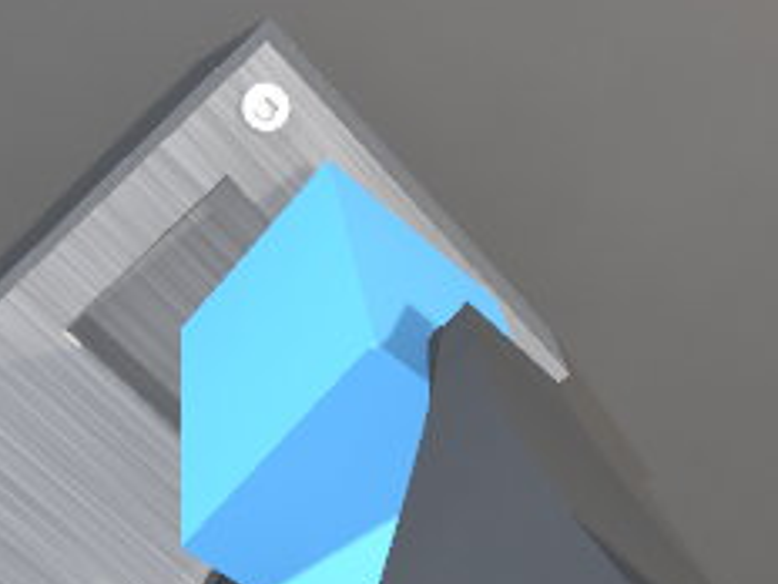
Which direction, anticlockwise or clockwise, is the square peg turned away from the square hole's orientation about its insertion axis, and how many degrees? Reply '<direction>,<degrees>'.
anticlockwise,6.5

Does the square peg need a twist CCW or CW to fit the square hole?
It needs a 6.5° twist CW.

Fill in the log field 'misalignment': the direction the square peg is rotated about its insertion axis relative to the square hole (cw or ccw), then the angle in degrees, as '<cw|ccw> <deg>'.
ccw 6.5

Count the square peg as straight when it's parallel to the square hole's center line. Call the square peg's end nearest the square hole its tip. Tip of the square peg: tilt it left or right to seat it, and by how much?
Right by 3.9°

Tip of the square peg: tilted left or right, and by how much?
Left by 3.9°

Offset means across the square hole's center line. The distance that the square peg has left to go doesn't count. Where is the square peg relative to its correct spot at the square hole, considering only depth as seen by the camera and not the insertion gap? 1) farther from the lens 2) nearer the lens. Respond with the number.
2

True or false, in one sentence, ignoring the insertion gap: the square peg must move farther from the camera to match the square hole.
True, it must move farther from the camera.

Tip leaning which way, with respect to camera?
Toward the camera.

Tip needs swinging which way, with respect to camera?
Away from the camera.

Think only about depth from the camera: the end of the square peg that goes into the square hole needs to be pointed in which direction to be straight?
Away from the camera

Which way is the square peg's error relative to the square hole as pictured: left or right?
Right
